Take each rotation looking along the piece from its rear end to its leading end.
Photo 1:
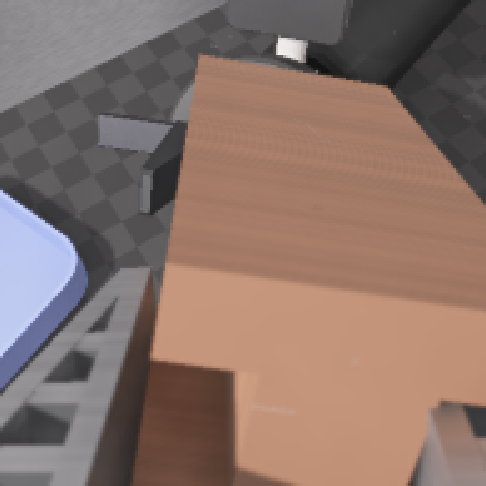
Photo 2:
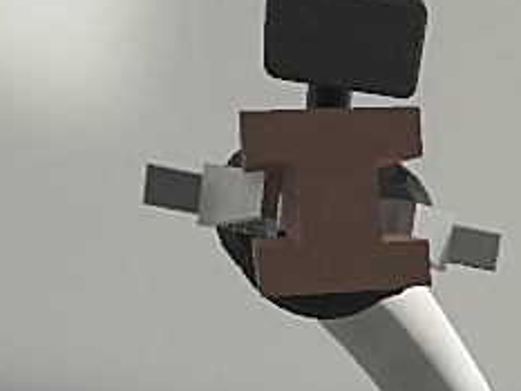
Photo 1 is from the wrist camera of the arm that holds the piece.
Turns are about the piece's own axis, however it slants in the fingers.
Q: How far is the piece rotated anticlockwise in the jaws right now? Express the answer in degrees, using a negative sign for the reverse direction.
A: -14
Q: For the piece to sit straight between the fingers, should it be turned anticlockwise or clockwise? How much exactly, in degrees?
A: 14° anticlockwise
